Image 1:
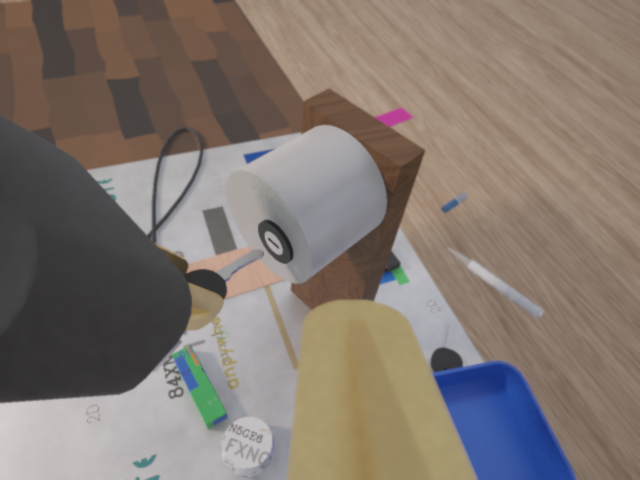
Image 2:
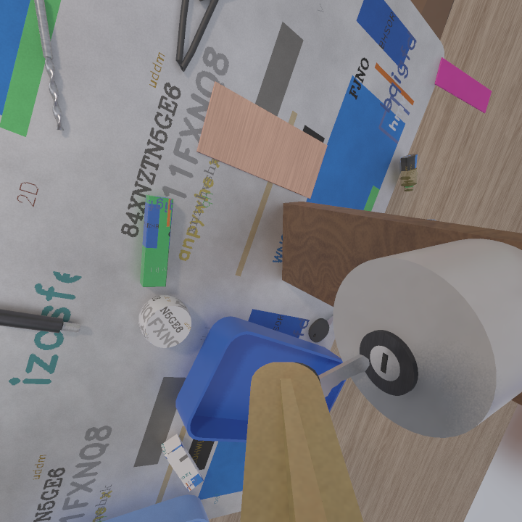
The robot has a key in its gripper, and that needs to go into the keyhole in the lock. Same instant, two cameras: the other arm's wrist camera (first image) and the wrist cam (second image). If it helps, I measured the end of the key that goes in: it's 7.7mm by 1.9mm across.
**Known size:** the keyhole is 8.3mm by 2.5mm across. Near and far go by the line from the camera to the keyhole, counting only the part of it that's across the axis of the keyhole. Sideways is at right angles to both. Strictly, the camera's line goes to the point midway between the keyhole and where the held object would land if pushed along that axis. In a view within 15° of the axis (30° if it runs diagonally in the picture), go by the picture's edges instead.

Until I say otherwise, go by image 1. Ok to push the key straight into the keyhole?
Not yet. Swing the key's back end 3 degrees toward the bottom of the picture and 4 degrees to the far side, pivoting on its tip. Turn it 11 degrees clockwise, as seen from its back end. Shift the key 3.1 mm to the near side. Then slide it straight in.

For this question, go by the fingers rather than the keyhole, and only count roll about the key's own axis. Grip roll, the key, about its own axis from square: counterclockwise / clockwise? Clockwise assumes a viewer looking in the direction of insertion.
counterclockwise
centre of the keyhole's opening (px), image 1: [273, 243]
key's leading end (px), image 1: [262, 251]
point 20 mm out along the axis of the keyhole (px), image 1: [242, 264]
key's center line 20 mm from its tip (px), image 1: [230, 271]
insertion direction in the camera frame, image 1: [0.71, -0.51, 0.48]
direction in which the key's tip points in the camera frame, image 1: [0.70, -0.45, 0.55]
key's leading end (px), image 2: [367, 361]
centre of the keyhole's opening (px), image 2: [384, 363]
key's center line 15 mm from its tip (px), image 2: [340, 376]
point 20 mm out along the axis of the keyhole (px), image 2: [346, 380]
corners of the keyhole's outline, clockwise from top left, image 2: [382, 352], [388, 355], [385, 373], [380, 370]
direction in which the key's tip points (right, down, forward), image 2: [0.82, -0.20, 0.54]
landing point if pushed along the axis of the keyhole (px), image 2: [378, 356]
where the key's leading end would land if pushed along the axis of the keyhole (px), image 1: [272, 245]
